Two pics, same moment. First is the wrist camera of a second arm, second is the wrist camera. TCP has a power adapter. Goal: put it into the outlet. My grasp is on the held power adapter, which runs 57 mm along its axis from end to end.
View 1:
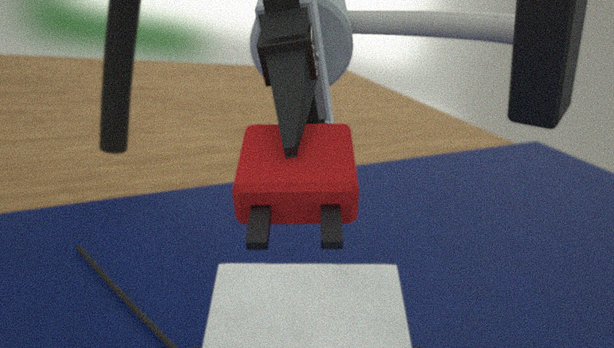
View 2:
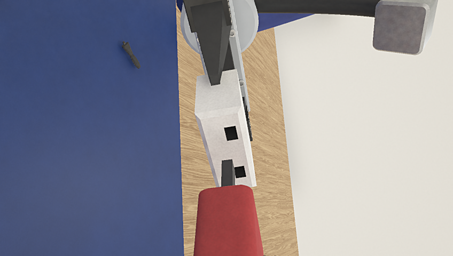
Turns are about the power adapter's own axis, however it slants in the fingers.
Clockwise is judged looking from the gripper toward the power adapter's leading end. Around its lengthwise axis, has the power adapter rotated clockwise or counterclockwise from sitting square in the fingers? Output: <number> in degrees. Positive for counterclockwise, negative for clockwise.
8
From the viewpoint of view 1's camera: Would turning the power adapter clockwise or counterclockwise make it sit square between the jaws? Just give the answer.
Counterclockwise
